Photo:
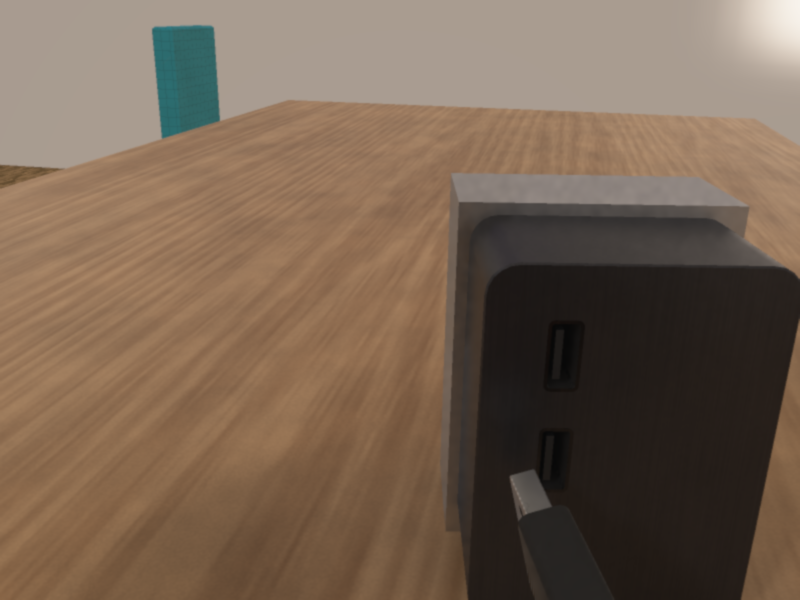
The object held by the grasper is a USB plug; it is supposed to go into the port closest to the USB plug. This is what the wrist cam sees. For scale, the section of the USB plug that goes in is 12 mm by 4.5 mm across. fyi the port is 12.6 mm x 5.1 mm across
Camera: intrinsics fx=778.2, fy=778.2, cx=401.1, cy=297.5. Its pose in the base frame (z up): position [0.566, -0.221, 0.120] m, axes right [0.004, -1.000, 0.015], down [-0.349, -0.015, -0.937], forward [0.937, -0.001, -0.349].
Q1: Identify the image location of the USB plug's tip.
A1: (526, 497)
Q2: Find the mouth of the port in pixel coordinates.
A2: (553, 460)
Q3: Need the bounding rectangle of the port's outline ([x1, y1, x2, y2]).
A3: [537, 430, 570, 489]
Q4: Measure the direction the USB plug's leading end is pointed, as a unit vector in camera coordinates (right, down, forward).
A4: [-0.15, -0.44, 0.89]
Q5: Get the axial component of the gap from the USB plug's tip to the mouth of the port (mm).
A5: 10.1 mm
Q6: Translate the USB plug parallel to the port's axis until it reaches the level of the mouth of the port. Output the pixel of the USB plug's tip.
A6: (518, 465)
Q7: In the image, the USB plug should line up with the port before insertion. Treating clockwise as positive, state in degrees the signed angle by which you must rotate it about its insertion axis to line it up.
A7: +14°
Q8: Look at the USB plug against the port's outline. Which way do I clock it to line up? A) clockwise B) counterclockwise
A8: A
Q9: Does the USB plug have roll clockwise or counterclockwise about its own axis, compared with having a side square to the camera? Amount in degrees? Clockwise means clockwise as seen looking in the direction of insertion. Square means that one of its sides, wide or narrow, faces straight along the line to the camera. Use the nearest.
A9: Clockwise, 10°
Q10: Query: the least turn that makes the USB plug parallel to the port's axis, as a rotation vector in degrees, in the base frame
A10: [0, 6, -9]
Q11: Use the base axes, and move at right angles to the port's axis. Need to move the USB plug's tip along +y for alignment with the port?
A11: No
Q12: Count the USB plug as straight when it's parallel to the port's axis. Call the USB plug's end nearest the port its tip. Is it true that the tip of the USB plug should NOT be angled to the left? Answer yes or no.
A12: yes
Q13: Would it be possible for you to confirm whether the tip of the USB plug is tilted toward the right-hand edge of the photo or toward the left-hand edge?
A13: It is tilted toward the left-hand edge.
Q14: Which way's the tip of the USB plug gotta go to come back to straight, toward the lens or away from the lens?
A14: Away
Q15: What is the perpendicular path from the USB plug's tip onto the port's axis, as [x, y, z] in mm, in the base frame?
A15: [0.0, -6.5, 1.2]
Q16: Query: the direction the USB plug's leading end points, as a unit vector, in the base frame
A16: [0.98, 0.16, 0.10]
